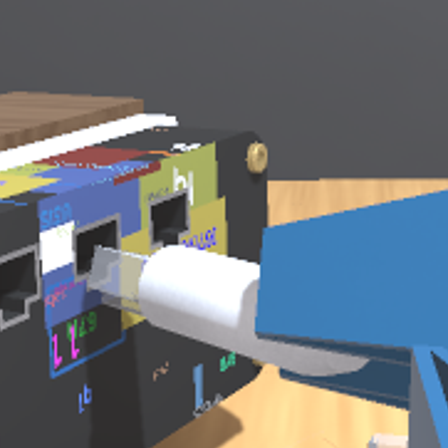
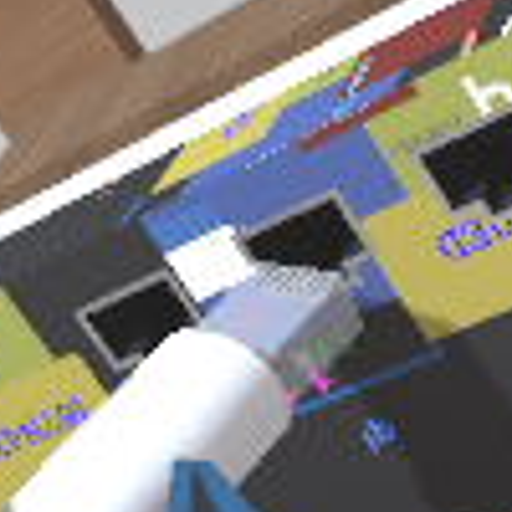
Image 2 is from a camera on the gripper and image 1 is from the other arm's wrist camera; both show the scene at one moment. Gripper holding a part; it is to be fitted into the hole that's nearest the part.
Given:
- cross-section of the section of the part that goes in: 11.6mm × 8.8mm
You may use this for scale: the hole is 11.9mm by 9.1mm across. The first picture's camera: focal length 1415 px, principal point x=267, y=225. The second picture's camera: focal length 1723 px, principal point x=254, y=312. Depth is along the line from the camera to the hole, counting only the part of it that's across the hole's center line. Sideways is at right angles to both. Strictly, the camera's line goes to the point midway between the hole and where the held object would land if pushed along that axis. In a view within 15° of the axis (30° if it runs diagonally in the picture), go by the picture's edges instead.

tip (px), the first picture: x=119, y=271
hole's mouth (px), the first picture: x=97, y=247
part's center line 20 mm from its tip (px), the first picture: x=196, y=293
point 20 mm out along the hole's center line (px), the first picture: x=204, y=259
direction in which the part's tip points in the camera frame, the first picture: [-0.65, -0.14, 0.74]
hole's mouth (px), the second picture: x=303, y=245
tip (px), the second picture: x=310, y=292
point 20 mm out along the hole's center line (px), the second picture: x=252, y=345
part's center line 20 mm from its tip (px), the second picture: x=200, y=412
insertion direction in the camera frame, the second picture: [0.27, -0.51, 0.82]
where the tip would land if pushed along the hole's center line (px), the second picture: x=320, y=271
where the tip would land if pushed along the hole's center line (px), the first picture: x=97, y=268
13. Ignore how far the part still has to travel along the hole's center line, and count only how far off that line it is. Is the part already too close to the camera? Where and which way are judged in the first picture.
No
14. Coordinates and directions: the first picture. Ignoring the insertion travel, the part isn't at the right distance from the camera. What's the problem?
It's too far from the camera.
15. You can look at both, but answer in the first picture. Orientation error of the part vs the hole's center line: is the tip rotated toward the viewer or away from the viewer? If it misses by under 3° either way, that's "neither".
away
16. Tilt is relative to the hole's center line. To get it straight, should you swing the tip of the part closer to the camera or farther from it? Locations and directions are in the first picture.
closer
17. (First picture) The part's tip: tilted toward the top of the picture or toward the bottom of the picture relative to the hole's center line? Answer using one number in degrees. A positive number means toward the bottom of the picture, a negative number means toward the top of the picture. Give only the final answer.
-5
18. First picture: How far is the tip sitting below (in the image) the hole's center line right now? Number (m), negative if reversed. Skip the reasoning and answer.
+0.0034
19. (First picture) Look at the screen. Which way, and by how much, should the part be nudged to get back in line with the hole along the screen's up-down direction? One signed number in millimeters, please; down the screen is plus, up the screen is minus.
-3.4 mm
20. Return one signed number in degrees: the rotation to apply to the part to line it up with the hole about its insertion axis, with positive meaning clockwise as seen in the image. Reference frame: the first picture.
-19
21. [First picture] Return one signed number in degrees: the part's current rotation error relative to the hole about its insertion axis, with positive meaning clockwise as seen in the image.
19
